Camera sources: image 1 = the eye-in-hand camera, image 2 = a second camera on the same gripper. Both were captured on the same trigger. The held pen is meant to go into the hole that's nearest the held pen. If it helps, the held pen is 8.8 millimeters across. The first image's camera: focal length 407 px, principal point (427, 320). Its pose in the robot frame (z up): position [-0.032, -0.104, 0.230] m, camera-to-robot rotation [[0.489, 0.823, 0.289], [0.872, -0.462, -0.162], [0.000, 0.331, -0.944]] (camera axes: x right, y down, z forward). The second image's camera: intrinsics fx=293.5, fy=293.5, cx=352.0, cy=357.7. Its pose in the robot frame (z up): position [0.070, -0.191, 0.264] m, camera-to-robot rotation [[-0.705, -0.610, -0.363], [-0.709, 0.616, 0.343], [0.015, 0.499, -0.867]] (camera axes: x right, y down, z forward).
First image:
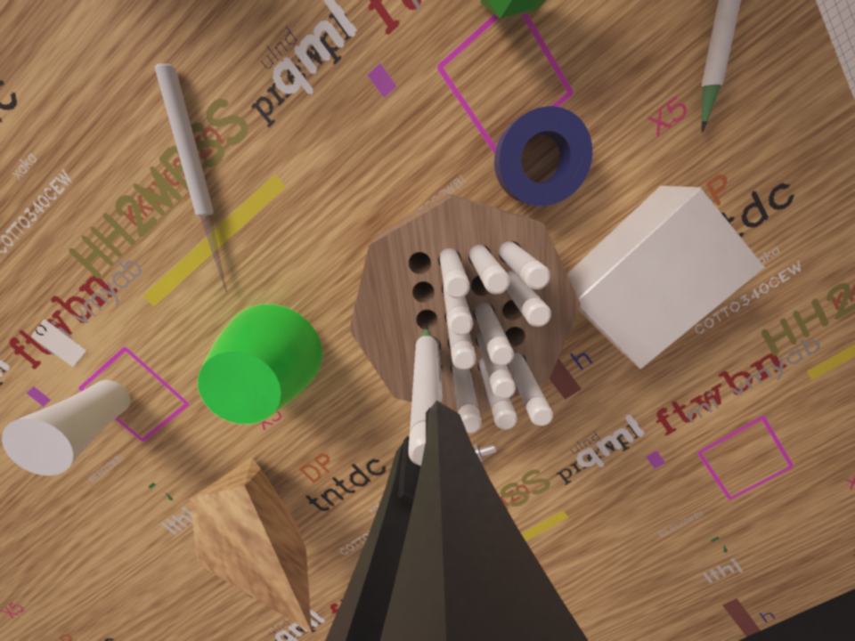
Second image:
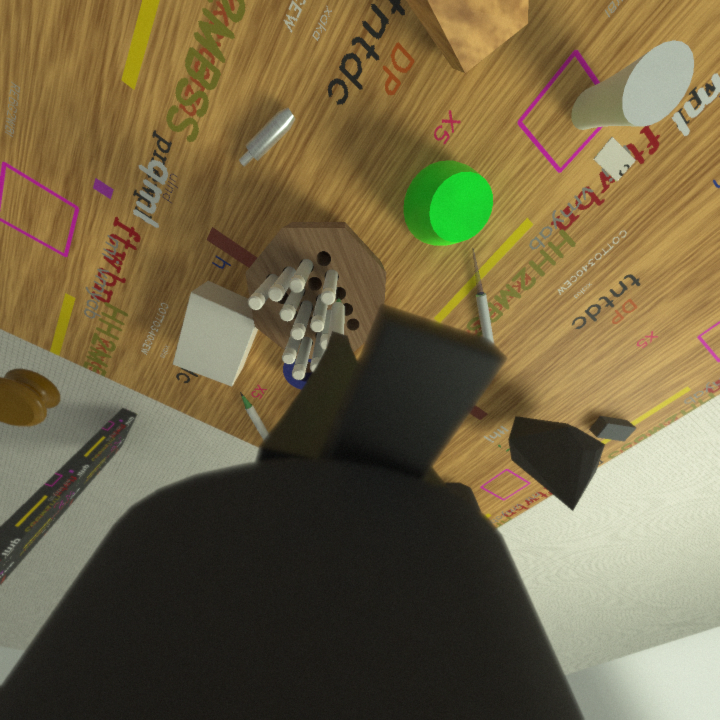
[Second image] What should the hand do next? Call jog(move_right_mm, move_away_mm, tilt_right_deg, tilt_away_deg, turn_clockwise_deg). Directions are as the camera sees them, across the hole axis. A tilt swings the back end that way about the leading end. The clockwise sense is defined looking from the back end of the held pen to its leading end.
jog(0.0, 0.2, 0, 0, 0)
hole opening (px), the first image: (426, 319)
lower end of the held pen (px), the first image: (426, 328)
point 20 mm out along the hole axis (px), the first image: (426, 334)
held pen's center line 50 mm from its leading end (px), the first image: (426, 378)
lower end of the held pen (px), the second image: (338, 298)
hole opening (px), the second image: (339, 293)
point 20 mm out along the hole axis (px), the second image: (338, 302)
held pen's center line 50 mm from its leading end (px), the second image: (336, 325)
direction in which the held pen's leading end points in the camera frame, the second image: [-0.01, -0.50, 0.87]
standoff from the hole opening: 11.6 mm
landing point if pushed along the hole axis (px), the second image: (339, 293)
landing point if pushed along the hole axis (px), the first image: (426, 320)
